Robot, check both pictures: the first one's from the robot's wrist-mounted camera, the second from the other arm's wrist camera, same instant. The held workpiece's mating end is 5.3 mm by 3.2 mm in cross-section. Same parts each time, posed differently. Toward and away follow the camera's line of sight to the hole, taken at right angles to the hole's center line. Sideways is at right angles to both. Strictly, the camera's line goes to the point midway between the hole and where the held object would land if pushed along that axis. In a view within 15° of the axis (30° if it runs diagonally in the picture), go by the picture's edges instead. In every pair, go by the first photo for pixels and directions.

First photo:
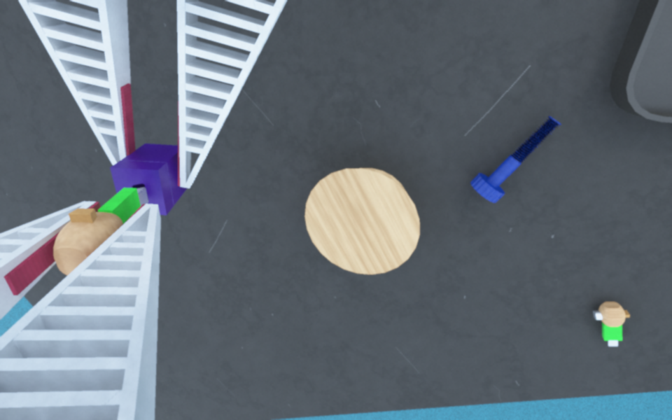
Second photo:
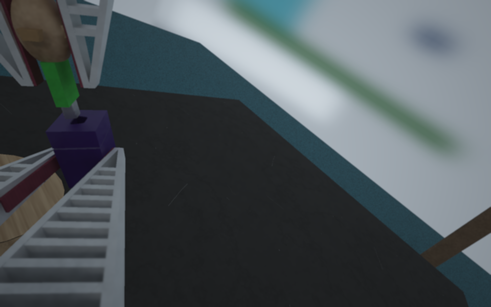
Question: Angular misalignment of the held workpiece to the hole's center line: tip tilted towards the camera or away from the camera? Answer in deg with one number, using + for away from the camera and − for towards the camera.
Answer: 0
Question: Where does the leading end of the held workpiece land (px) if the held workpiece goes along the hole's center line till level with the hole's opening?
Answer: (144, 192)
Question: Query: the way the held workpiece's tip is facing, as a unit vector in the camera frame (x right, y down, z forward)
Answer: [-0.09, -0.48, 0.87]
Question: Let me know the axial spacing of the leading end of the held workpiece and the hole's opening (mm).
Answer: 1.6 mm

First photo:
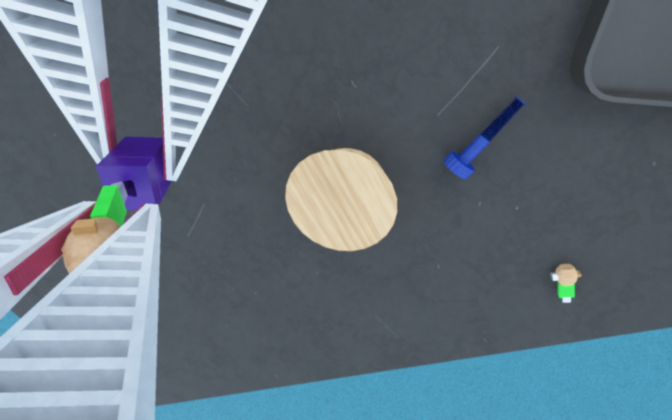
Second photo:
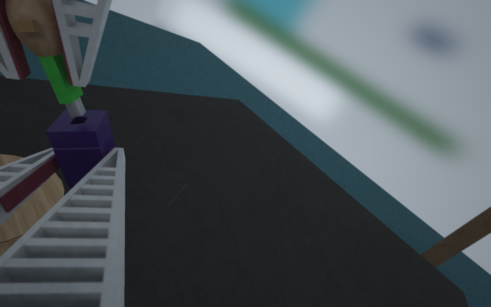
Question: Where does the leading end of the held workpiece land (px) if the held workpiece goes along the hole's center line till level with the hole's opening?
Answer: (122, 184)
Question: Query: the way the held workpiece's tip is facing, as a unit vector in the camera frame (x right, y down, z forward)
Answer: [-0.29, -0.62, 0.73]
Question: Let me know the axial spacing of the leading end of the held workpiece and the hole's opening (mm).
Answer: 2.9 mm
